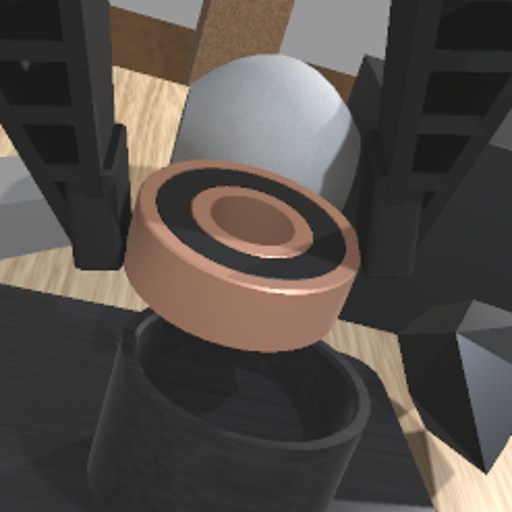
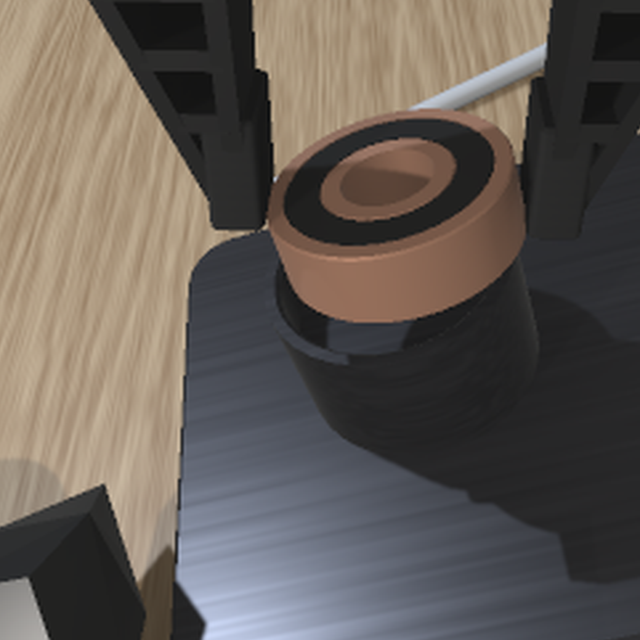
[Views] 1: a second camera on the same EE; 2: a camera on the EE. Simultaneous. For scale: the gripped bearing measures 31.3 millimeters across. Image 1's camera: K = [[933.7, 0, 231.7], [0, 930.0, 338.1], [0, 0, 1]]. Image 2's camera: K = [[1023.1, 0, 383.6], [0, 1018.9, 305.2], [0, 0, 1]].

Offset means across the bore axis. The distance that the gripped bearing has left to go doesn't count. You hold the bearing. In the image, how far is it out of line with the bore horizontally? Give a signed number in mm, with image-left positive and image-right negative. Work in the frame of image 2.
-3.3 mm
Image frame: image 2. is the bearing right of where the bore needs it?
yes
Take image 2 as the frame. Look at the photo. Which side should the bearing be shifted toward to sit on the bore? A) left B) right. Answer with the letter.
A
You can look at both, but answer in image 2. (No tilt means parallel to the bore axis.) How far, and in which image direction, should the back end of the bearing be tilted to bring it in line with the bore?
3° to the left
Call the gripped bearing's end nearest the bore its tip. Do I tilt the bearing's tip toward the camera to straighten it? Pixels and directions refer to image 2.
No.
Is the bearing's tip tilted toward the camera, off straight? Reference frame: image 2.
Yes.
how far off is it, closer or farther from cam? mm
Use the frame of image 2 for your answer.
closer, 7.4 mm
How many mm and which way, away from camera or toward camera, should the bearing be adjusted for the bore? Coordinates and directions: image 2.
7.4 mm away from the camera.
